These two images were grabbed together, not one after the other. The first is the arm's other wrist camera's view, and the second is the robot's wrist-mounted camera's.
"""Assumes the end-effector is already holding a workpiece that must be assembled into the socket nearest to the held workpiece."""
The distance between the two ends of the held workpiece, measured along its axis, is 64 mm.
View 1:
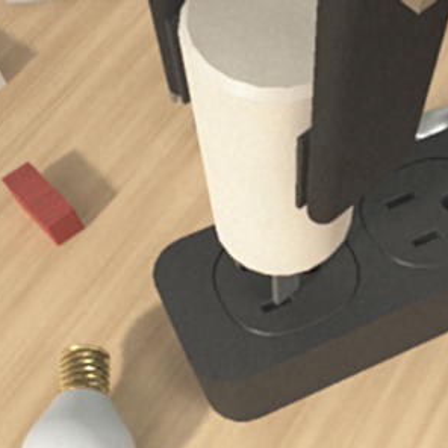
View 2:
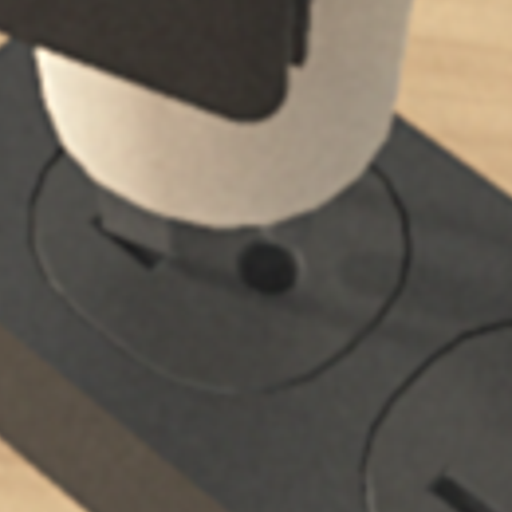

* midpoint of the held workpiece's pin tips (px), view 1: (283, 262)
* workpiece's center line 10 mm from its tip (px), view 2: (222, 136)
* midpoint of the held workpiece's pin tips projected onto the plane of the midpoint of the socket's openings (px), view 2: (221, 226)
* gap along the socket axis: 4.0 mm
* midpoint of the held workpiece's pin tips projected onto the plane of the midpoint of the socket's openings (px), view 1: (284, 272)
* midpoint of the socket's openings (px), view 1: (285, 273)

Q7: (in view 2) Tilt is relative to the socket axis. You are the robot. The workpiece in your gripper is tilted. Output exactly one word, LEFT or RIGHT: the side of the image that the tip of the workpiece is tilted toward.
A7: RIGHT

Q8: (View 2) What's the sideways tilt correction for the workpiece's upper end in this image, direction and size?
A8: Right, 3.1°
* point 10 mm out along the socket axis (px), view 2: (227, 158)

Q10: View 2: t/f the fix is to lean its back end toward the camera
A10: false

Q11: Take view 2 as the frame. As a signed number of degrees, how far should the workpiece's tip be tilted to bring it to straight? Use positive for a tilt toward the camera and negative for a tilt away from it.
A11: +6.4°
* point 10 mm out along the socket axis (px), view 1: (282, 246)
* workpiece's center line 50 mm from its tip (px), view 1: (281, 96)

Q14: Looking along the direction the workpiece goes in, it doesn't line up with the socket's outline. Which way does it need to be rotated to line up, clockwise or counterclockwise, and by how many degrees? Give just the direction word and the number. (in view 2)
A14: clockwise 17.8

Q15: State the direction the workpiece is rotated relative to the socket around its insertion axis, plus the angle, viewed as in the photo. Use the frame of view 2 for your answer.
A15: counterclockwise, 17.8°
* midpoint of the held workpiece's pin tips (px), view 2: (223, 199)
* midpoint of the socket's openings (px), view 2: (221, 228)

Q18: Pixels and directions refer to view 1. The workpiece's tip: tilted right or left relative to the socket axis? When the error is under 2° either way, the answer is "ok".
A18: left

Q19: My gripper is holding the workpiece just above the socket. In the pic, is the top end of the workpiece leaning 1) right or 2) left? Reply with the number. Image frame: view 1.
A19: 1
